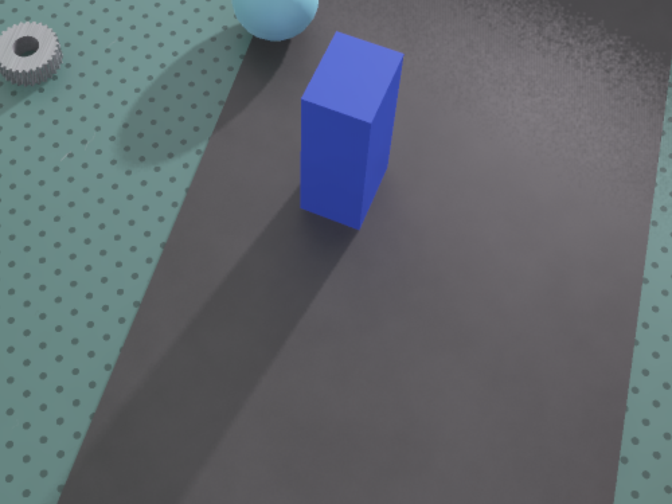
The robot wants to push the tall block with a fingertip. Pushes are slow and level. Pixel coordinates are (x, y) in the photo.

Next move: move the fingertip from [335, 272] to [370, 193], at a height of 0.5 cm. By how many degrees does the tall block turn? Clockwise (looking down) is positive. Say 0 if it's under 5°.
-38
